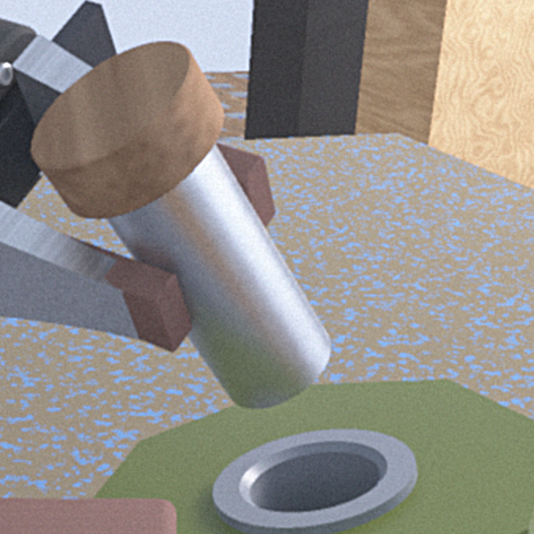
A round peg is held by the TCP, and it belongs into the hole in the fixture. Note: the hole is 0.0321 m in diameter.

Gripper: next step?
Swing the round peg's rear end 17.5° to the right and 17.0° away from the viewer, pivoting on its tip. Move the round peg 0.35 cm to the right and 0.35 cm toward the viewer. Then slide it straight in.
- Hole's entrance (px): (312, 475)
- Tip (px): (277, 365)
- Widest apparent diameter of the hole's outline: 133 px
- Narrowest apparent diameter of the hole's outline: 60 px
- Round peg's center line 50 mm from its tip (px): (174, 204)
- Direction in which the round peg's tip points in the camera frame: [0.48, 0.59, 0.65]
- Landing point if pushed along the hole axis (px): (297, 471)
